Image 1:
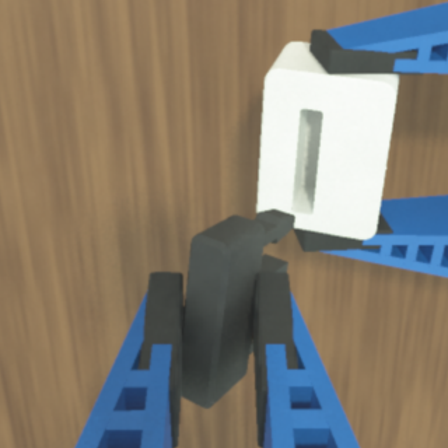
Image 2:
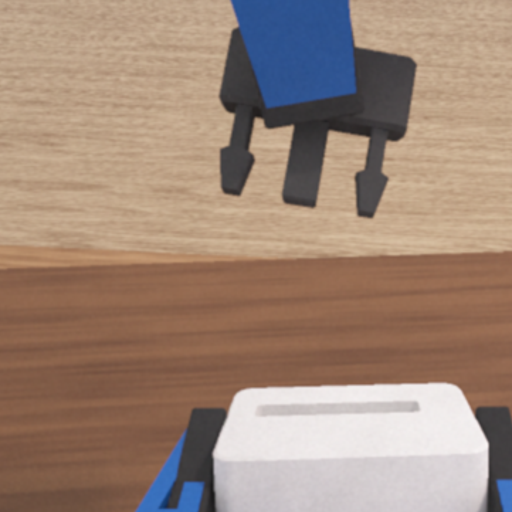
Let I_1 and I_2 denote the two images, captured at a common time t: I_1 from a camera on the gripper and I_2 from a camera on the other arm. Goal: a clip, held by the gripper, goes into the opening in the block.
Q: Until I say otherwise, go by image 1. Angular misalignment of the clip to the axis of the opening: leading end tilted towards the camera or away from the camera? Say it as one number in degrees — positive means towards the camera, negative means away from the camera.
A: -6
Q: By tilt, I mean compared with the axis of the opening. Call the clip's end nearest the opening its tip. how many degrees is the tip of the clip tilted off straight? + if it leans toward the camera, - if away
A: -6°
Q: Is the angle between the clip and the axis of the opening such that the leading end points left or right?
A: Right
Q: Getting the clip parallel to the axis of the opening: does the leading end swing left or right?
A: Left
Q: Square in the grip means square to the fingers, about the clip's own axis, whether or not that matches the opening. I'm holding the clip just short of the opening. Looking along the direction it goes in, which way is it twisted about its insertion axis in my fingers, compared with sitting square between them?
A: Clockwise
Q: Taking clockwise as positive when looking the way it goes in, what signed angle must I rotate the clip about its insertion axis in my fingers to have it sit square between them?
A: -7°
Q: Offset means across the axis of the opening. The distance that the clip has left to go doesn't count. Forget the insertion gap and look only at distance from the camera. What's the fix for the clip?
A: Move it toward the camera.
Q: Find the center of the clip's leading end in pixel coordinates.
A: [276, 269]
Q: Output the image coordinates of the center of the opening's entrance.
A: [306, 163]
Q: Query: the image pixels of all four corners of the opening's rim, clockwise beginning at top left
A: [300, 107], [323, 111], [313, 215], [291, 211]
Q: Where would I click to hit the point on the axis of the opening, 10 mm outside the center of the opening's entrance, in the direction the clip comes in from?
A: [300, 179]
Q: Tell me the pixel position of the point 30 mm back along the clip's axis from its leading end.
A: [205, 321]
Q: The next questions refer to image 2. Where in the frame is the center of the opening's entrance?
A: [338, 408]
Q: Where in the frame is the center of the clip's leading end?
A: [298, 203]
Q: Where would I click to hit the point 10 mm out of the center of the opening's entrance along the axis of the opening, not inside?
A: [337, 361]
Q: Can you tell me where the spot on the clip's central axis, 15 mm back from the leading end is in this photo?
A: [311, 130]
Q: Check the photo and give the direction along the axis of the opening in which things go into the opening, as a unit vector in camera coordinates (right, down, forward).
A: [0.01, 0.99, 0.15]
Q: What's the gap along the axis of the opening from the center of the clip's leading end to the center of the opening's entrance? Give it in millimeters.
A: 42 mm
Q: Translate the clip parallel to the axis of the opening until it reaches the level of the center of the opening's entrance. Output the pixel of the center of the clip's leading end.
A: [303, 410]
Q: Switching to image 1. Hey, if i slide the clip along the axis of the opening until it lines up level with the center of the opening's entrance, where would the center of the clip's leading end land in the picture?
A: [306, 185]
